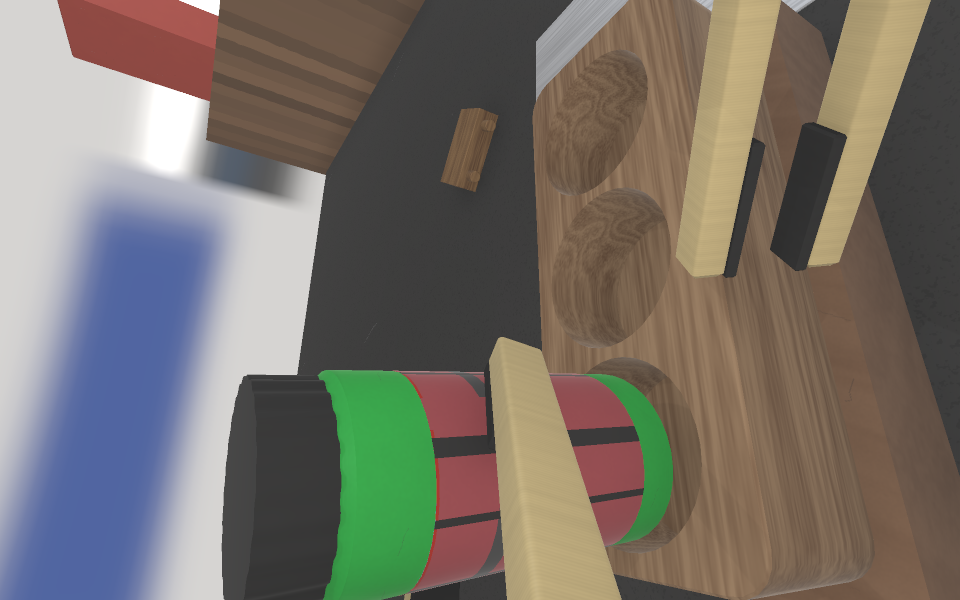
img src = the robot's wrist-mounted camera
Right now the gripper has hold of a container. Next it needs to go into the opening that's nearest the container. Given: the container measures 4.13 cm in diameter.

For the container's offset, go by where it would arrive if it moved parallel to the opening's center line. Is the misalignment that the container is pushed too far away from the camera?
Yes
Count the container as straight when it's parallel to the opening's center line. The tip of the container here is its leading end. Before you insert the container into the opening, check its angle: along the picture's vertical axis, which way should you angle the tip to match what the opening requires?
Down
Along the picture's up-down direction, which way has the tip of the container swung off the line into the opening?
Upward
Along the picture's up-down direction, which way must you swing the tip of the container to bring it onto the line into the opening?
Downward
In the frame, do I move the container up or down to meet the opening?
up
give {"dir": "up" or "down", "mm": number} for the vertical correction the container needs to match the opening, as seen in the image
{"dir": "up", "mm": 1}
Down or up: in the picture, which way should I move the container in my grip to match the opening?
up
